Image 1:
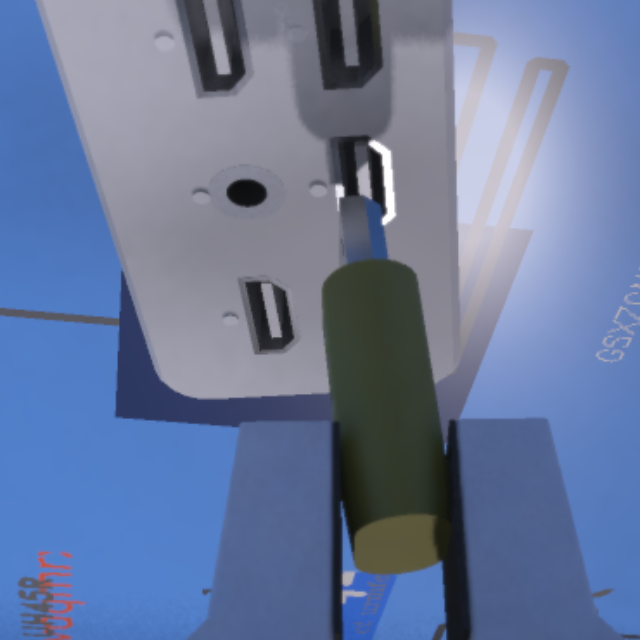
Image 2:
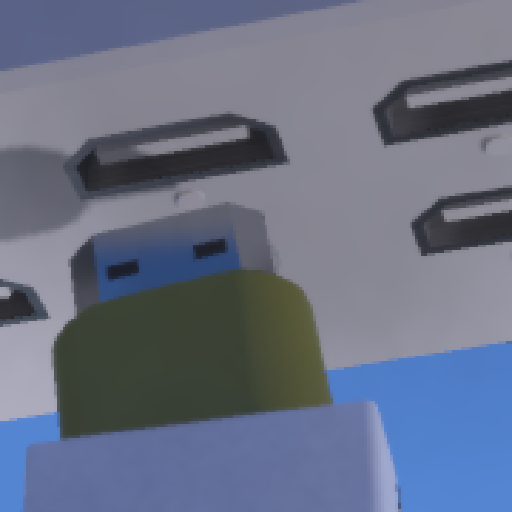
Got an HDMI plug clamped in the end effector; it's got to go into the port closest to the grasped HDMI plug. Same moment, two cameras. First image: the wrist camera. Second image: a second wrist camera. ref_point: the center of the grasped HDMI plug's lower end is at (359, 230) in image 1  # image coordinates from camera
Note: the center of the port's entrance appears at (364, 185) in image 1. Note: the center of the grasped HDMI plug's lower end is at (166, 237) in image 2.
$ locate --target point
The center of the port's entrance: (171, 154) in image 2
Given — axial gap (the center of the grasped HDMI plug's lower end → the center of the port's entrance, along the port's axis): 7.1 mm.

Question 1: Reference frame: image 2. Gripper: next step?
Swing the HDMI plug's back end 7 deg left and 7 deg away from the camera, pivoting on its tip. Turn it 4 deg counterclockwise, as seen from its back end. Move the HDMI plug 1 mm towards the camera. Then guide it straight in.
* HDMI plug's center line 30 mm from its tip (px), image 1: (393, 484)
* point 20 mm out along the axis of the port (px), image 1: (367, 324)
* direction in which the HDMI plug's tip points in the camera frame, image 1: [-0.11, -0.83, 0.55]
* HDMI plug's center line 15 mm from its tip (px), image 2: (192, 398)
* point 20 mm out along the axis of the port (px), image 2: (168, 384)
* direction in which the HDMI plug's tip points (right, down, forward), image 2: [-0.12, -0.67, 0.73]
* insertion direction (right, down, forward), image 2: [0.01, -0.76, 0.65]
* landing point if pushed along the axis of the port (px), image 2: (168, 160)
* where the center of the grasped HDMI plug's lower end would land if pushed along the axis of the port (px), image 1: (358, 183)
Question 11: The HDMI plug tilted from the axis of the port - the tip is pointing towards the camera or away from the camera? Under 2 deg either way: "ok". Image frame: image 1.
towards
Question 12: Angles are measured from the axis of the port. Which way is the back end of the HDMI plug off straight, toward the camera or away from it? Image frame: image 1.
Away from the camera, by 9°.
